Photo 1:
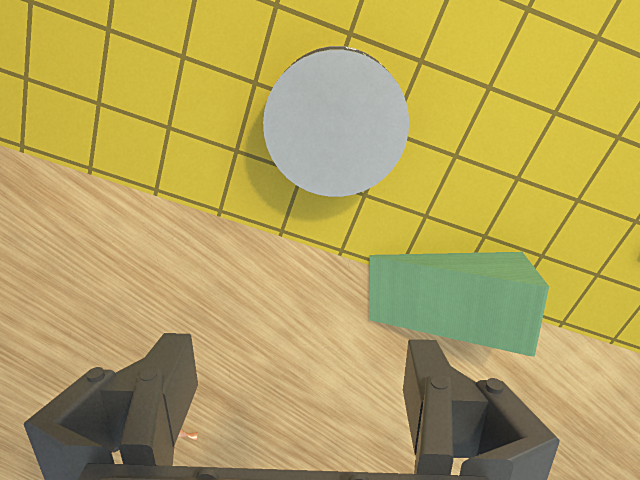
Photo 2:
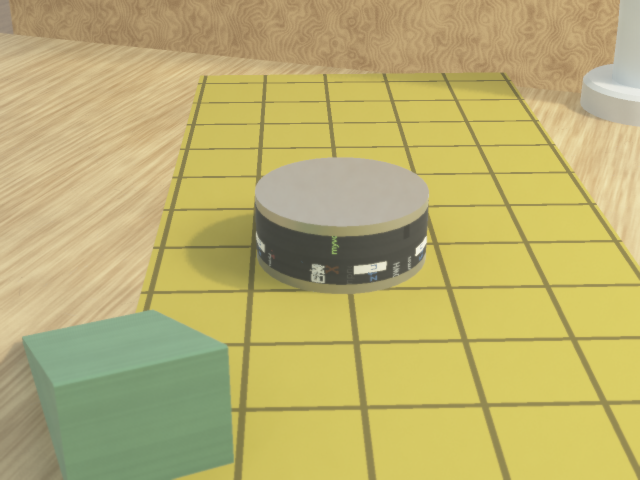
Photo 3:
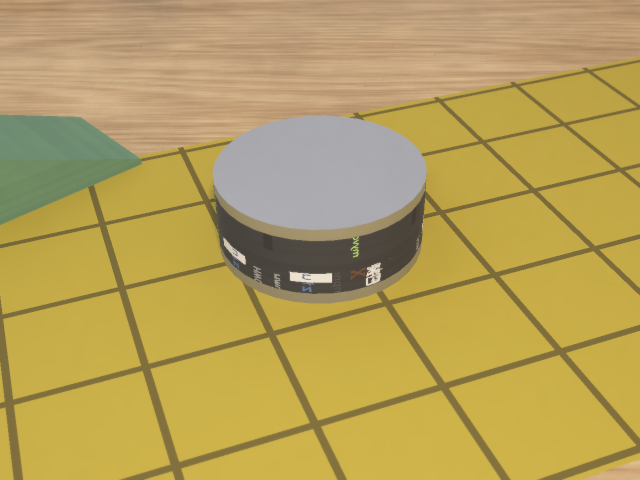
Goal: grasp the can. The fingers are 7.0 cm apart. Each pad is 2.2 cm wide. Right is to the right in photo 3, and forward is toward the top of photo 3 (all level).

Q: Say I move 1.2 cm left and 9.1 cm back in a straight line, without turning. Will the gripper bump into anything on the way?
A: No.
